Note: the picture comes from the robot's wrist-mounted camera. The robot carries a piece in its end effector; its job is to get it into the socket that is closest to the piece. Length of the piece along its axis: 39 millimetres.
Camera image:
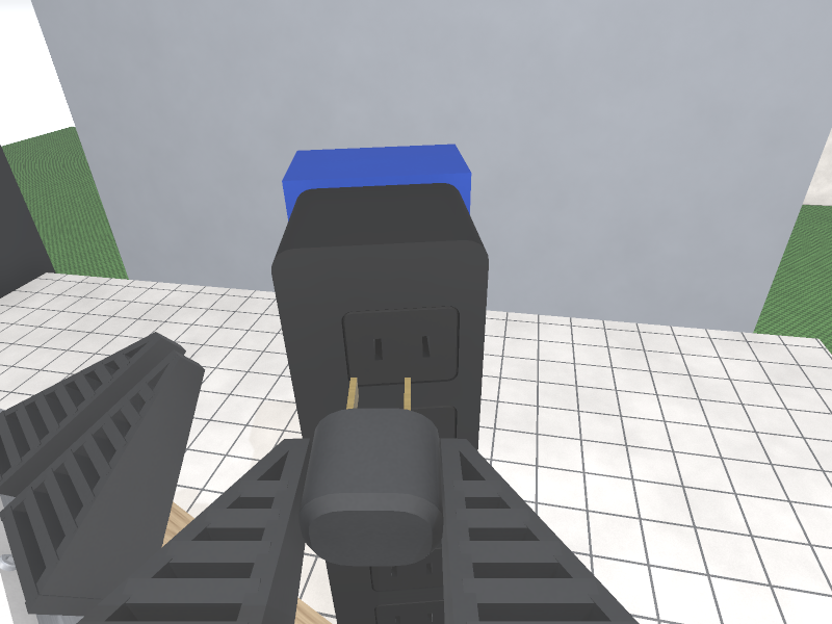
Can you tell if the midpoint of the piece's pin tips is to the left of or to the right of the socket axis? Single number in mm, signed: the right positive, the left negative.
-5.7
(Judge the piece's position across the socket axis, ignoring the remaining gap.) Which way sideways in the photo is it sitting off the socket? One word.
left
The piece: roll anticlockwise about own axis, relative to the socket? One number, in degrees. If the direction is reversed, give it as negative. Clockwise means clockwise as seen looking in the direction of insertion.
-1
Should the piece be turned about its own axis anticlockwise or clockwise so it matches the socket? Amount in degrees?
Anticlockwise, 1°
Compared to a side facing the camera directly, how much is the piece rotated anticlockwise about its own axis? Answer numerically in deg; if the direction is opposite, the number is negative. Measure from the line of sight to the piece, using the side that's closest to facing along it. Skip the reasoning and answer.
5
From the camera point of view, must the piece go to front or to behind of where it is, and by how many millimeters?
To front, 0.7 mm
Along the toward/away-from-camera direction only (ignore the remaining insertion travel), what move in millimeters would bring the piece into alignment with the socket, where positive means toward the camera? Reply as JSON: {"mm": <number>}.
{"mm": 0.7}
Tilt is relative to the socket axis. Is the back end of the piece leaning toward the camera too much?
No
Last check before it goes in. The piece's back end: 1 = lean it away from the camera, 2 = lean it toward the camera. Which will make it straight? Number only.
2
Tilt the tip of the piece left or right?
Left
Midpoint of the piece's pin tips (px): [381, 385]
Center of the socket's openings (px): [402, 348]
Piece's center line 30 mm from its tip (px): [374, 496]
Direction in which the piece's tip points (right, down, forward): [0.00, -0.61, 0.79]
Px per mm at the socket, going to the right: 3.8
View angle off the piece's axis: 45°
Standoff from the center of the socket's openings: 14.1 mm
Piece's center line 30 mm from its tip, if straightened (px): [383, 485]
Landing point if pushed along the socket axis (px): [380, 351]
